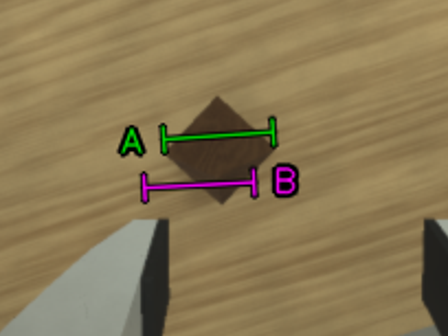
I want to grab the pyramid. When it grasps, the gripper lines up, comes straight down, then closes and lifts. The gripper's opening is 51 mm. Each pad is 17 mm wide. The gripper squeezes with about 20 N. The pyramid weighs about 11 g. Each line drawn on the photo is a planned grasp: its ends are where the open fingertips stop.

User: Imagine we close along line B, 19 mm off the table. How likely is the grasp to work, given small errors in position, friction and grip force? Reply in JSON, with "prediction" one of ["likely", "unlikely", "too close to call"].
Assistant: {"prediction": "unlikely"}
